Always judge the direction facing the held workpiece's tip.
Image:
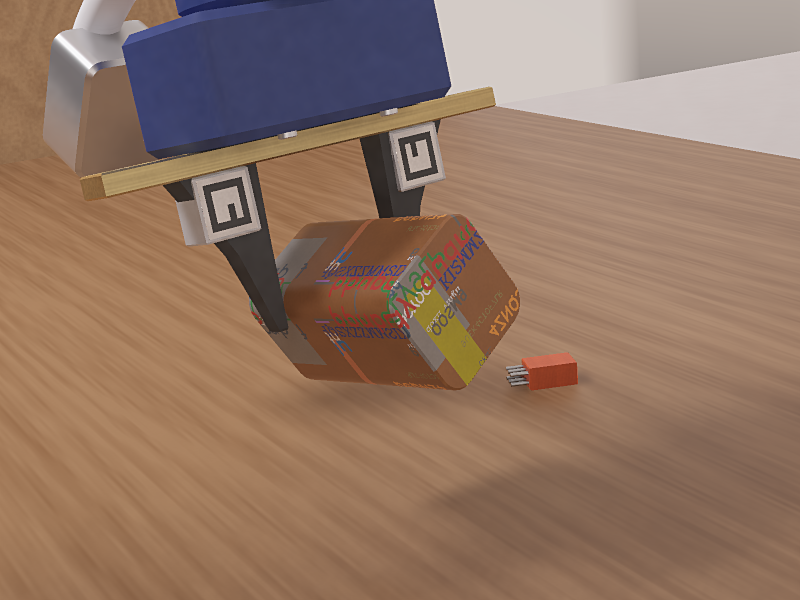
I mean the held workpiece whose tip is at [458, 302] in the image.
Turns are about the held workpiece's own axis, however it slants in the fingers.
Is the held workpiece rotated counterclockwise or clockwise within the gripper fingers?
Counterclockwise

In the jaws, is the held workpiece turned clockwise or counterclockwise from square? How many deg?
Counterclockwise, 31 degrees
